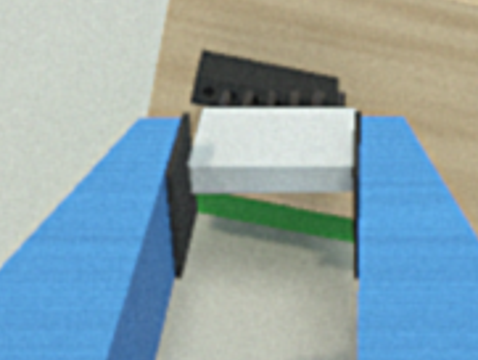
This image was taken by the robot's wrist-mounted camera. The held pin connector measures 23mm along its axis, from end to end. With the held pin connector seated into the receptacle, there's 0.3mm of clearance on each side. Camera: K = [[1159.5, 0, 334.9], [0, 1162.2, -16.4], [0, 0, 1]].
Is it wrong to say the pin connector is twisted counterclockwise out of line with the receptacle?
No
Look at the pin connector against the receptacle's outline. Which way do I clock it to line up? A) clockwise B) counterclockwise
A
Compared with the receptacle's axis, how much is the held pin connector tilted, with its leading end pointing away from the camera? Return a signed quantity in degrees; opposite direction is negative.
0.3
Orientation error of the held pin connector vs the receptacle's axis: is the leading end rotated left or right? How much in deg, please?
right, 1.0°
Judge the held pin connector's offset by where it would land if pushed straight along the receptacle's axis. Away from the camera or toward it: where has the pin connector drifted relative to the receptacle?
Toward it
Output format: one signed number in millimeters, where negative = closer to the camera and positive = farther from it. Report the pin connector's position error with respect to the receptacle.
-4.5
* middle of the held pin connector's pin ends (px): (283, 95)
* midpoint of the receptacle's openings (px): (264, 104)
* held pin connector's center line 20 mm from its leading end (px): (273, 167)
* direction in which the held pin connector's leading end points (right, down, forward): [0.03, -0.41, 0.91]
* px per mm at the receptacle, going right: 6.4
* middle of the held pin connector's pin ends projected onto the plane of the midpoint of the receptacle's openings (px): (285, 80)
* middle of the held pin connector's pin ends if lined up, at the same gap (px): (262, 118)
